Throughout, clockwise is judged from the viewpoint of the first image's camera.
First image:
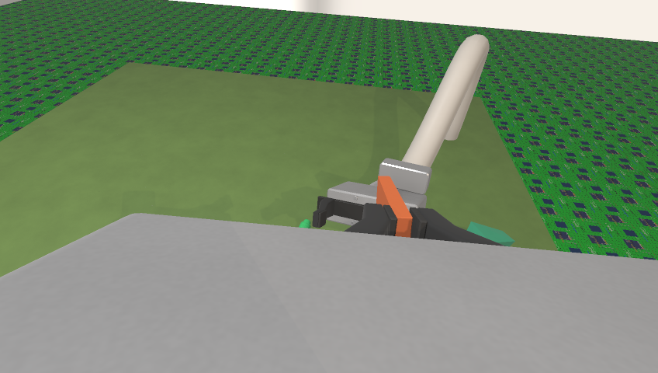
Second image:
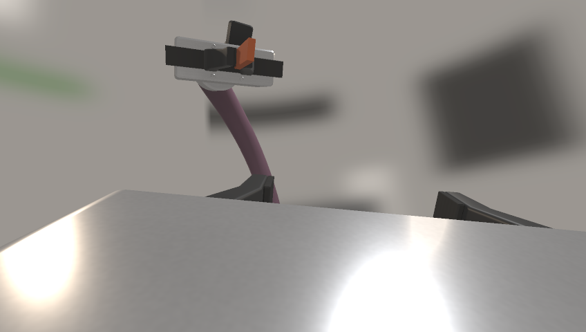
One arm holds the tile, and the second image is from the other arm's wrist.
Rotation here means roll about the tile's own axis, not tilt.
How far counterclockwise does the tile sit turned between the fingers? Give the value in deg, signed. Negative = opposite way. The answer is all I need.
3.8
